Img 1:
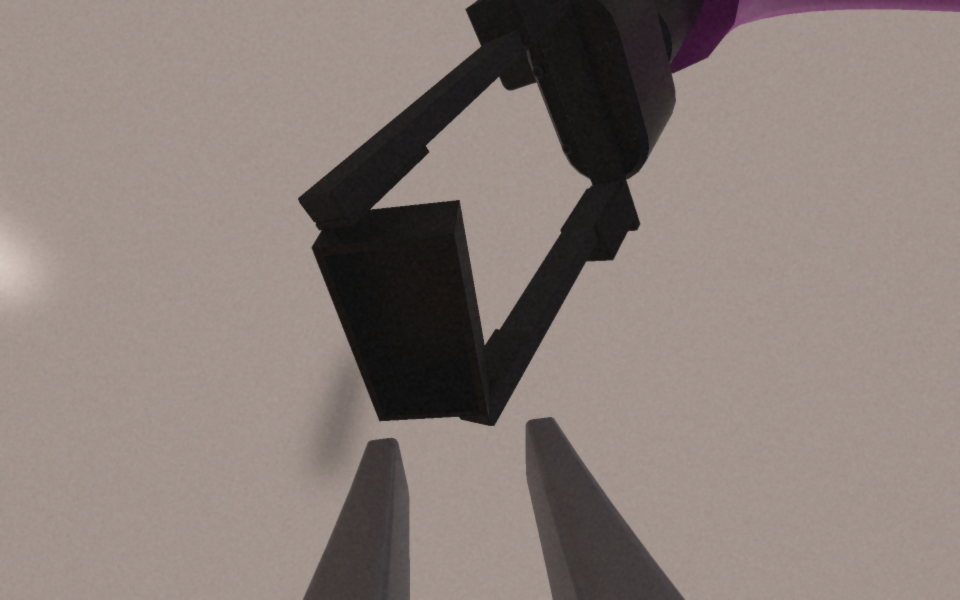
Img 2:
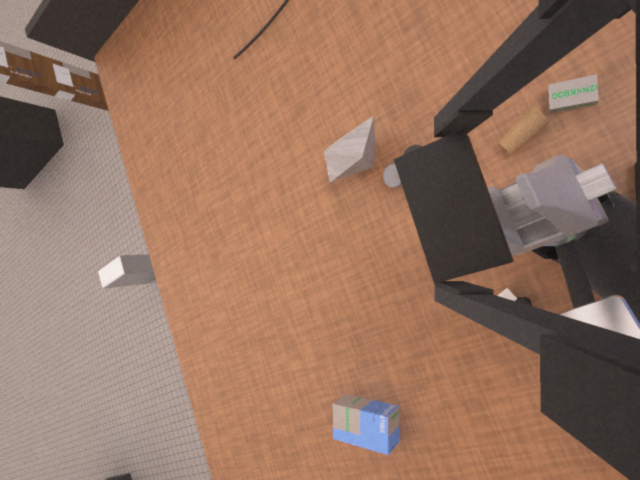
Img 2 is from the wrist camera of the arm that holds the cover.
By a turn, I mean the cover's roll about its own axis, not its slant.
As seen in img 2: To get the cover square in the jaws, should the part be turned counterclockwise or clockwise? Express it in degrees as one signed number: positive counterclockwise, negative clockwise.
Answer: -18
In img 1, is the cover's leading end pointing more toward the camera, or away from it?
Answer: toward
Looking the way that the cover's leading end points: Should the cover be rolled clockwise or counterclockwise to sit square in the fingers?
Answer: clockwise
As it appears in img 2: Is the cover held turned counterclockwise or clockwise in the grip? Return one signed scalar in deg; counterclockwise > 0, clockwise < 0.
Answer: 18
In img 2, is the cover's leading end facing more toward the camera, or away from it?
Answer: away
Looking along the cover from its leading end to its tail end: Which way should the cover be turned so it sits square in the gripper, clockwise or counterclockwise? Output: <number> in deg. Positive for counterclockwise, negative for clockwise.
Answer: 18
